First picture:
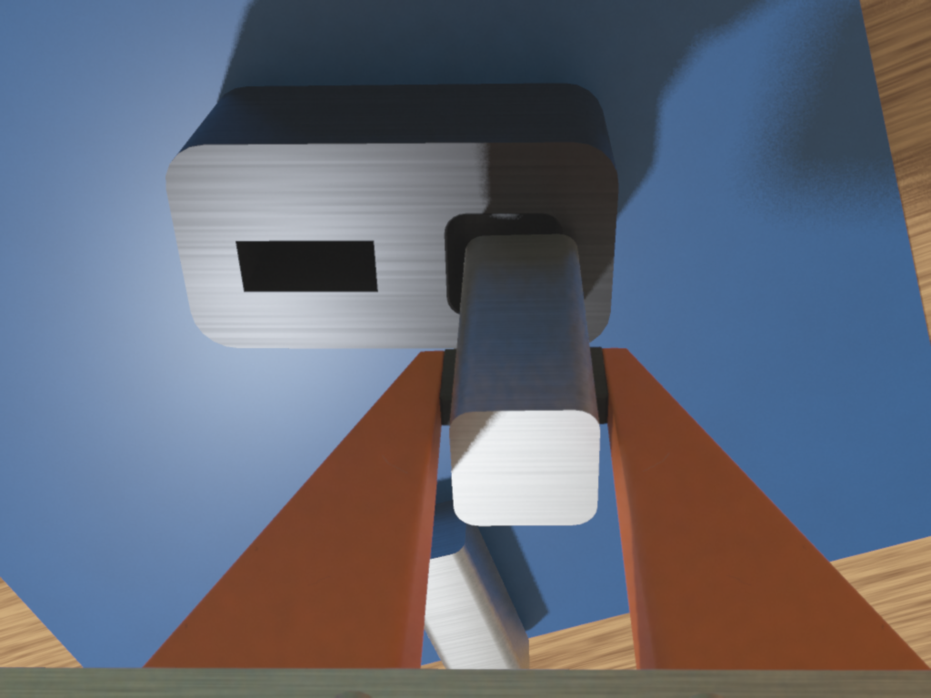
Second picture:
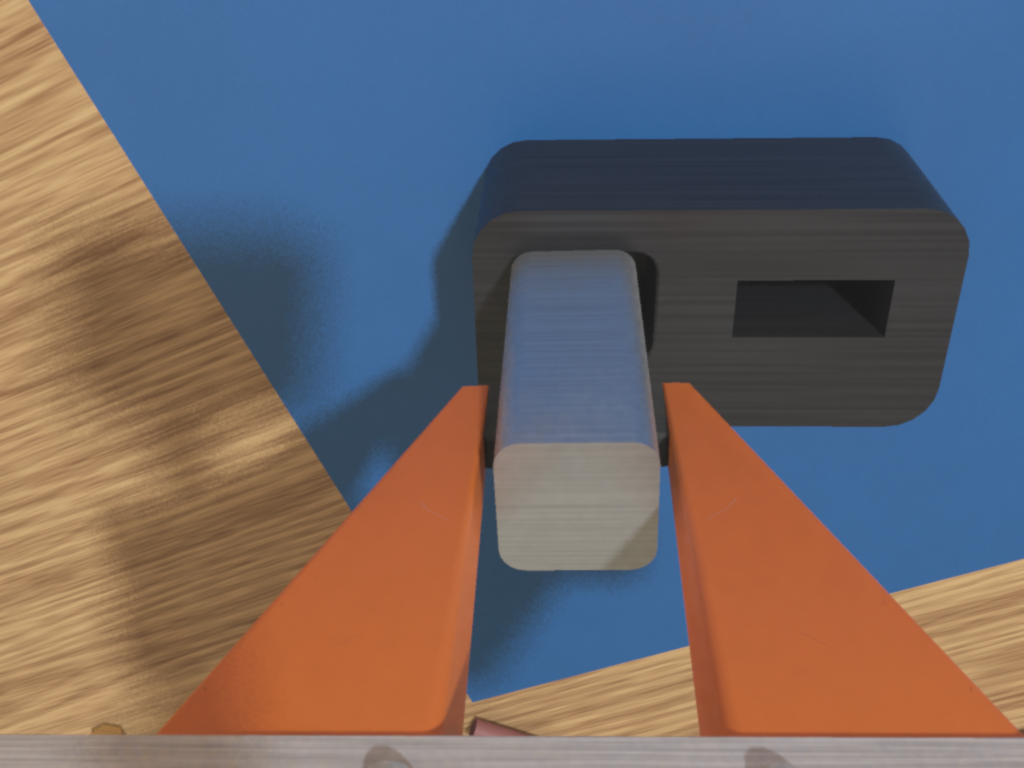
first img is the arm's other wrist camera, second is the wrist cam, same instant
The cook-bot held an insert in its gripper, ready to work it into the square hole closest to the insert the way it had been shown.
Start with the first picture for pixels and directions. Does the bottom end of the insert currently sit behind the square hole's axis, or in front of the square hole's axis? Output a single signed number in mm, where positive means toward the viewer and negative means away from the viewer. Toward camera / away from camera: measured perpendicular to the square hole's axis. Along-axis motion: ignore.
-2.4
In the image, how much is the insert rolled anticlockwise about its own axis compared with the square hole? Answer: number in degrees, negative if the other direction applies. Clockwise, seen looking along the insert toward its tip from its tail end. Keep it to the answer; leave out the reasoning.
+1
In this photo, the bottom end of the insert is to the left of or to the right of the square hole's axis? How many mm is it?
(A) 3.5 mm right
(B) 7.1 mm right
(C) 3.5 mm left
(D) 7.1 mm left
A
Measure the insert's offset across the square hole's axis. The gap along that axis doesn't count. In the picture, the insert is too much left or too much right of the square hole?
Too much right
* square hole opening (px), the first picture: (503, 266)
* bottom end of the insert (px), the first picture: (521, 284)
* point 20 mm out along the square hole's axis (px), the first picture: (502, 319)
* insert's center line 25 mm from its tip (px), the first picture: (523, 355)
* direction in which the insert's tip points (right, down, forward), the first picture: [0.04, -0.54, 0.84]
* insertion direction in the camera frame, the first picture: [0.04, -0.54, 0.84]
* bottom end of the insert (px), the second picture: (573, 306)
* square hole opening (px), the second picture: (593, 309)
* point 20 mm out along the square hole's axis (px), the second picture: (596, 368)
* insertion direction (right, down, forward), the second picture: [0.04, -0.54, 0.84]
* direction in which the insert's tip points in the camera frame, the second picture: [0.04, -0.54, 0.84]
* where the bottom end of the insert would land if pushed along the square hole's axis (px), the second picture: (573, 297)
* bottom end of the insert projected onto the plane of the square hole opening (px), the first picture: (521, 277)
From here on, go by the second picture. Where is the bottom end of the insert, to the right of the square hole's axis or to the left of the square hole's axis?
left
